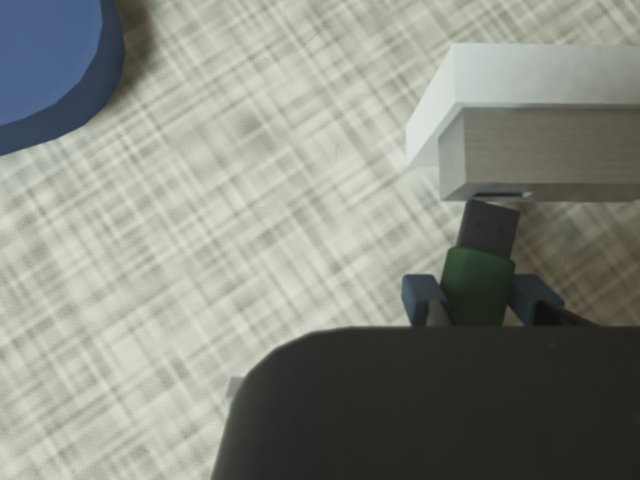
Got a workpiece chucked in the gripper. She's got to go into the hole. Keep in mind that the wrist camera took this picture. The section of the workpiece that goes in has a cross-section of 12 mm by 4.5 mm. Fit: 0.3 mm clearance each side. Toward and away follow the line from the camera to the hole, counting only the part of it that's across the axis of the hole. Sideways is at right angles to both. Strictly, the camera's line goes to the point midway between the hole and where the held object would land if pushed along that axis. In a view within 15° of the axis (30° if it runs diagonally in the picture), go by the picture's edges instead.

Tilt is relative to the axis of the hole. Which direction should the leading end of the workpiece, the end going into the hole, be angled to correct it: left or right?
left
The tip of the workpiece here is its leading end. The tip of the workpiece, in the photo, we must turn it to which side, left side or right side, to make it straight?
left
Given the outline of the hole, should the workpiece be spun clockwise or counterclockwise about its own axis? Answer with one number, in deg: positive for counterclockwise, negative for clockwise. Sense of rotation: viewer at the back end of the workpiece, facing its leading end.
-2
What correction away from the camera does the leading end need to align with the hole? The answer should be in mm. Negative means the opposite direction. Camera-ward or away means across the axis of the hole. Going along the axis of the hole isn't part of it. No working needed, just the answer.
-5
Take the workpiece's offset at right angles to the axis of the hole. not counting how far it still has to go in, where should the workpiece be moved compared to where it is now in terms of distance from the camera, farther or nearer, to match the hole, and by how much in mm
nearer, 5 mm
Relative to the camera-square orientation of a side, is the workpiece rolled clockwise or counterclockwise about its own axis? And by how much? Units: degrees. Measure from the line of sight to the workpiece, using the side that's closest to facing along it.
Clockwise, 17°
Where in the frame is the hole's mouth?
[501, 194]
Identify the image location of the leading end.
[492, 206]
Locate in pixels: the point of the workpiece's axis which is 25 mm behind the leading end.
[469, 308]
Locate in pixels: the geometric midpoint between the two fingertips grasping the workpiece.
[468, 287]
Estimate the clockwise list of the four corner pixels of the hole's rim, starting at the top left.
[470, 196], [478, 192], [534, 192], [524, 197]
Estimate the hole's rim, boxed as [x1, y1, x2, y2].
[470, 192, 534, 197]
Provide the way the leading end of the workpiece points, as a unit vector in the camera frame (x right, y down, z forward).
[0.26, -0.96, 0.11]
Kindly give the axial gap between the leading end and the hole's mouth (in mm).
2 mm
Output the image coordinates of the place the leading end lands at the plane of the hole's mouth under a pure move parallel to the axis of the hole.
[492, 199]
